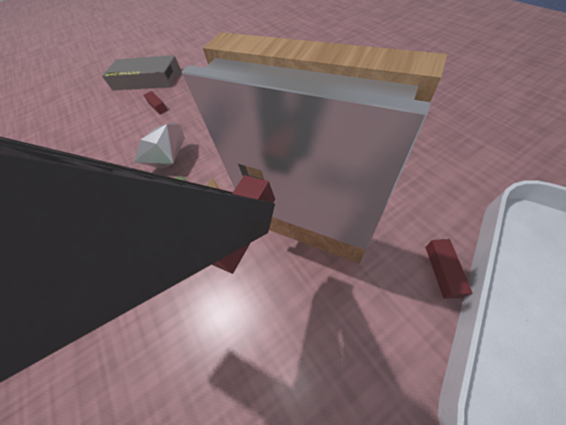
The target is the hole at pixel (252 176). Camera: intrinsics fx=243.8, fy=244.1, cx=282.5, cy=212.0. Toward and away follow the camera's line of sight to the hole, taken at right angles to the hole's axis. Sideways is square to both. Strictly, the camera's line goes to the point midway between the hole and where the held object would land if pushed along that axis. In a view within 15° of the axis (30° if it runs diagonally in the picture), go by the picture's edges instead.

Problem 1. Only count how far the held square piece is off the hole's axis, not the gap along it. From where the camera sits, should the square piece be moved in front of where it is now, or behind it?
behind
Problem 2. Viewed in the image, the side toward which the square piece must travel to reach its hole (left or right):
Left
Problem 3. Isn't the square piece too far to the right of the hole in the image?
Yes
